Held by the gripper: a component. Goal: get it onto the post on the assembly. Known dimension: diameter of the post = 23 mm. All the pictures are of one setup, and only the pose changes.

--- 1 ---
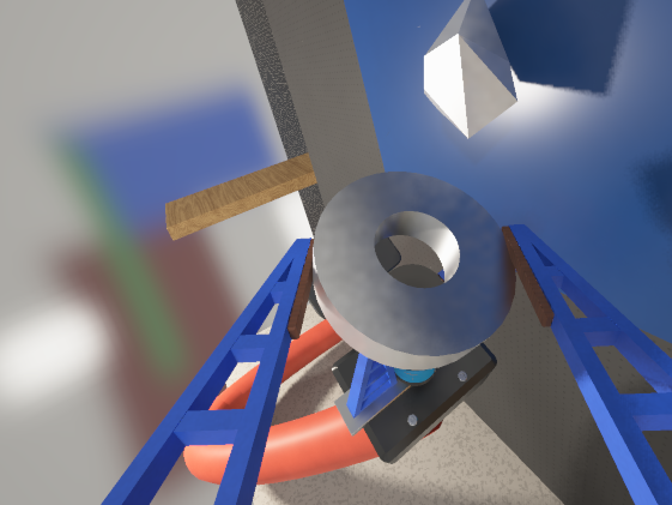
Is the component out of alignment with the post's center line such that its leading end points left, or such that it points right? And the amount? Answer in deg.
Left, 15°
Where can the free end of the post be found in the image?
(412, 294)
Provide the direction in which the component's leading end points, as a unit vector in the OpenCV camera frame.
[-0.17, 0.63, 0.76]

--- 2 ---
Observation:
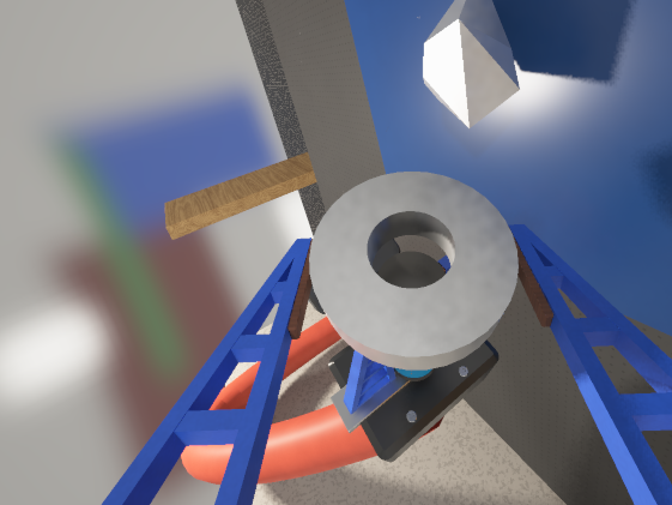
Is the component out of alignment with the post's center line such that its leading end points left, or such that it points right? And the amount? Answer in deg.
0°
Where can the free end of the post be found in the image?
(411, 282)
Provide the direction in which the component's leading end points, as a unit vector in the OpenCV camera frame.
[0.08, 0.63, 0.77]

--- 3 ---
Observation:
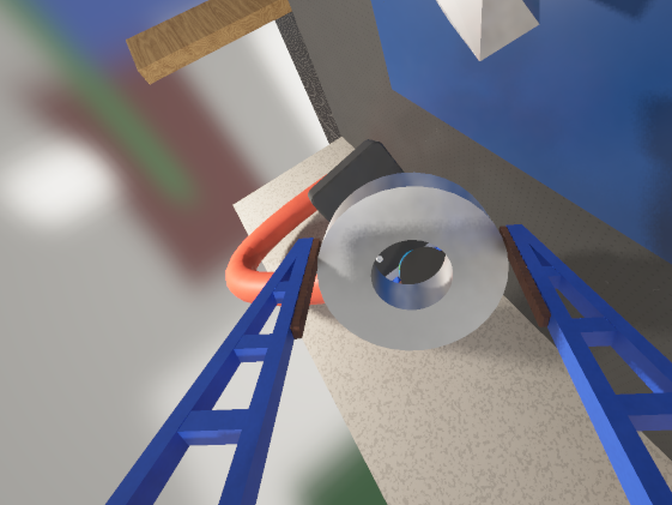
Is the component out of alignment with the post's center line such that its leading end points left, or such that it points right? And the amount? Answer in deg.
Left, 2°
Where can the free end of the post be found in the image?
(426, 273)
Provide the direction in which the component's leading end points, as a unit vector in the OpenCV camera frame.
[0.02, -0.35, 0.94]

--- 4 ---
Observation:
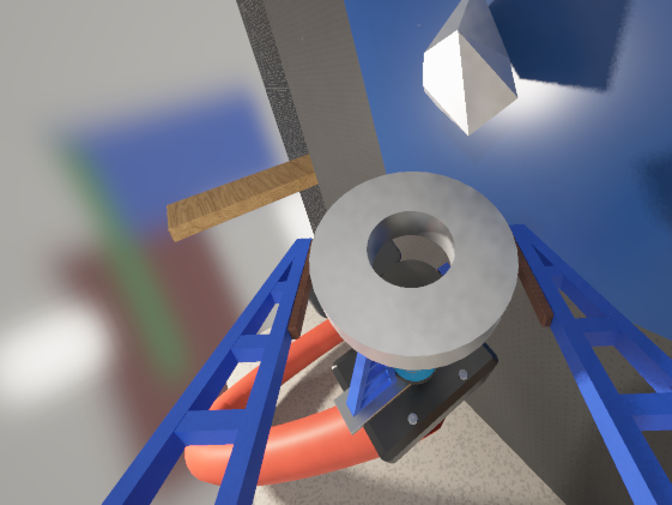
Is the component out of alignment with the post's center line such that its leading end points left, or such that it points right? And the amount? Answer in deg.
0°
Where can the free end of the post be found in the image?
(411, 290)
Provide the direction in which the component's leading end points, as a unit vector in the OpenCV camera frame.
[0.09, 0.63, 0.77]

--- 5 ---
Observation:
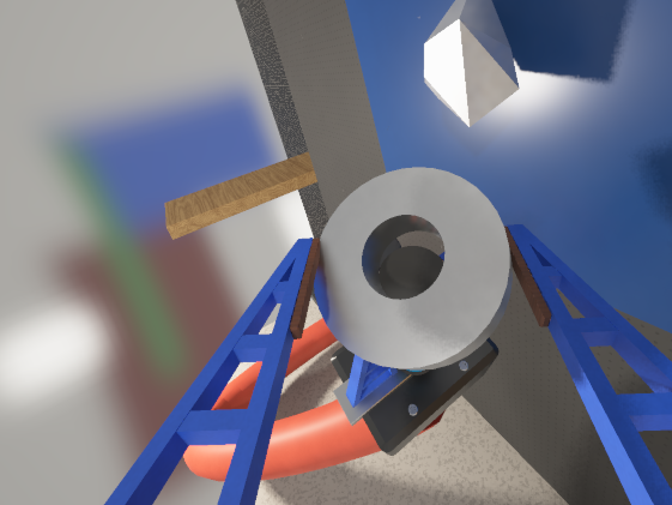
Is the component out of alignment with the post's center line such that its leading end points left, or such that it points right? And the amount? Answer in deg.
Right, 16°
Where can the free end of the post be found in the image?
(413, 276)
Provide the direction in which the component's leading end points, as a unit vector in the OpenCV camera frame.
[0.37, 0.45, 0.81]

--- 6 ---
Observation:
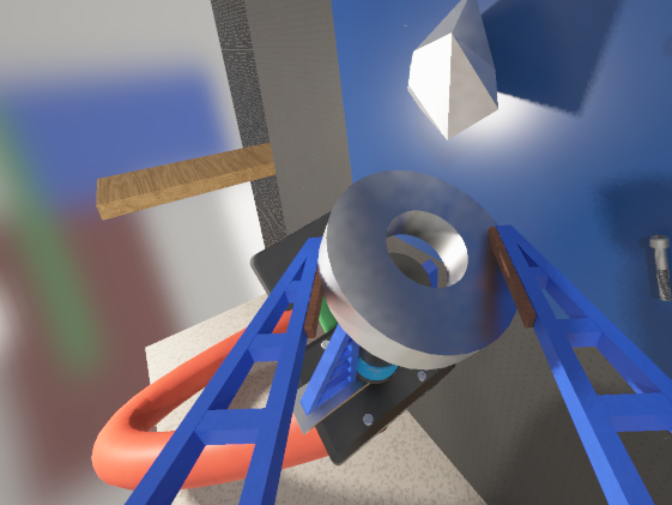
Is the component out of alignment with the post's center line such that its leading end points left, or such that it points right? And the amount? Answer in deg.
Left, 11°
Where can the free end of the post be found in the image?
(395, 284)
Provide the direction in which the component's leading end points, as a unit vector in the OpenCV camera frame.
[-0.29, 0.62, 0.73]

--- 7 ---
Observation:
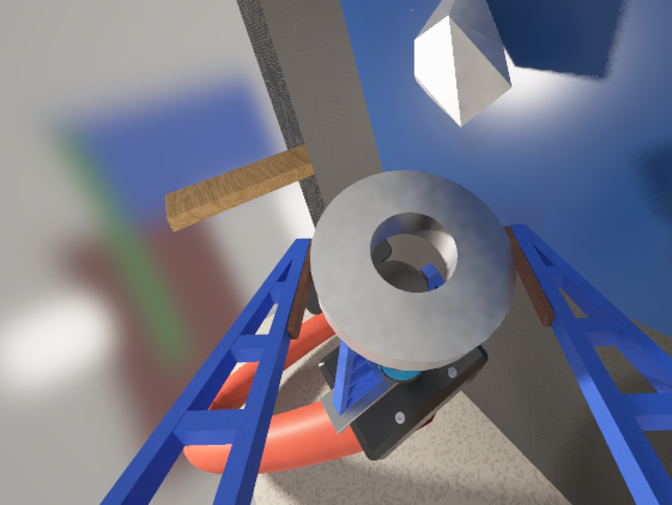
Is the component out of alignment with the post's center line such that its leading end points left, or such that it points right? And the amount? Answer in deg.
Left, 8°
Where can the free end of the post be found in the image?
(392, 293)
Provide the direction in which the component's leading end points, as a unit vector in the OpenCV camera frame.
[-0.06, 0.58, 0.81]

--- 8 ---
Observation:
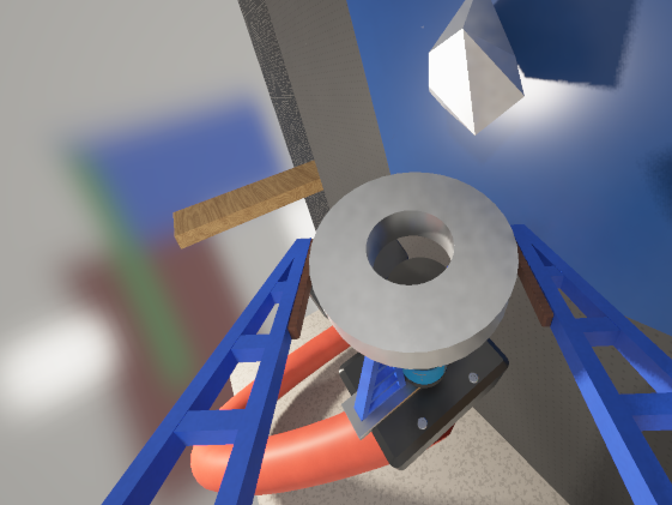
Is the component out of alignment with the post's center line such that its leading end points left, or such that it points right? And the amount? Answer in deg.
Right, 2°
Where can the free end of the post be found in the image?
(420, 288)
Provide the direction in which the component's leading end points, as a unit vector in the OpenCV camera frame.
[0.13, 0.66, 0.74]
